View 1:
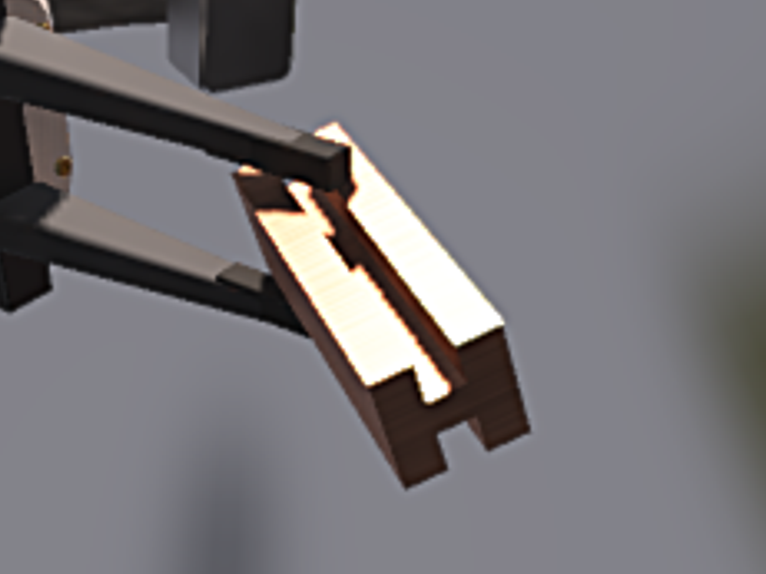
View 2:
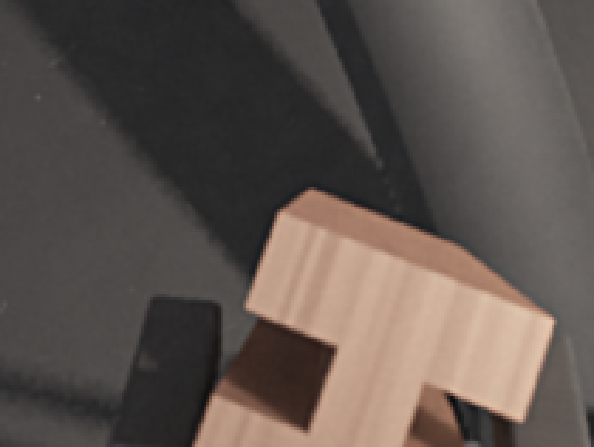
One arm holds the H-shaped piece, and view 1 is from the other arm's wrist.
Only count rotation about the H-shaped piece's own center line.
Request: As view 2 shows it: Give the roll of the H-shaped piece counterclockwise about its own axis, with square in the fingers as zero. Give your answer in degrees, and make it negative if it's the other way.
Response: -16
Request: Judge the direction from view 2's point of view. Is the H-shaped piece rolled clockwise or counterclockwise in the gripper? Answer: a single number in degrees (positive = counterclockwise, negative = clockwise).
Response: -16
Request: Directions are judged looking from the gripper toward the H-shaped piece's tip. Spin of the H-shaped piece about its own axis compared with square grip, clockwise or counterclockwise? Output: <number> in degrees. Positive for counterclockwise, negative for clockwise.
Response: -16
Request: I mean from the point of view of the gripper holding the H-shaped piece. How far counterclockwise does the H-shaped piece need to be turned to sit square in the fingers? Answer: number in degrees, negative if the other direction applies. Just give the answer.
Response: 16
